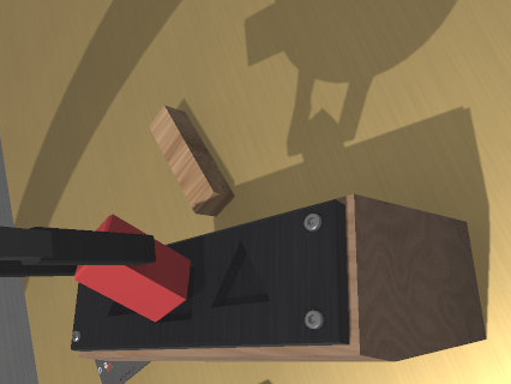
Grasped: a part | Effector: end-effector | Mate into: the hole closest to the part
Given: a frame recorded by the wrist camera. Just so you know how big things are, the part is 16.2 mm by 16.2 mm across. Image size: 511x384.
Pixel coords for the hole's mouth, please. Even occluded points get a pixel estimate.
(173, 292)

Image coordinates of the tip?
(175, 292)

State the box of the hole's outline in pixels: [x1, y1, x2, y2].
[153, 261, 194, 322]

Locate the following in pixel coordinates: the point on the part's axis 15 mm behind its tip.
(136, 270)

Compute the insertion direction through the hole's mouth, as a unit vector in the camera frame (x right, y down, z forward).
[0.75, 0.22, 0.62]

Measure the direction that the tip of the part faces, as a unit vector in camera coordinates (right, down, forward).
[0.81, 0.47, 0.35]

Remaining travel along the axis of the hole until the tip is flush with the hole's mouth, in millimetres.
3.3 mm

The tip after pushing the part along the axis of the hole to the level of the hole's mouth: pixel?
(182, 294)

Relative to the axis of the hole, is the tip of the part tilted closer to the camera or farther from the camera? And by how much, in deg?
closer, 16 deg

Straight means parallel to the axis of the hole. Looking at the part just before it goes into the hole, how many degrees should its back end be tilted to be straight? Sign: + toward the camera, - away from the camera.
+16°

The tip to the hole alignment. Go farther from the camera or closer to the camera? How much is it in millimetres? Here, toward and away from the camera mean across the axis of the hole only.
farther, 4.7 mm

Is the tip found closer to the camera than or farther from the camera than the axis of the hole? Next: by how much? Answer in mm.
closer, 4.7 mm

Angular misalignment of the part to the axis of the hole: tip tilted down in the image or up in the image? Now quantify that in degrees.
down, 14 deg

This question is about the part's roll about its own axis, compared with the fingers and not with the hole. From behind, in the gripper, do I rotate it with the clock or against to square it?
with

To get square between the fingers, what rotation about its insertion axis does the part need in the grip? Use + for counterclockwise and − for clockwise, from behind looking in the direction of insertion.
-14°

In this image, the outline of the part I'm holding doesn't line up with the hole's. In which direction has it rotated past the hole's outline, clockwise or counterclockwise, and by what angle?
Counterclockwise, 20°.

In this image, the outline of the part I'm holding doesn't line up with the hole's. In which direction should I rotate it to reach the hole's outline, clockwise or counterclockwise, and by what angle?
Clockwise, 20°.
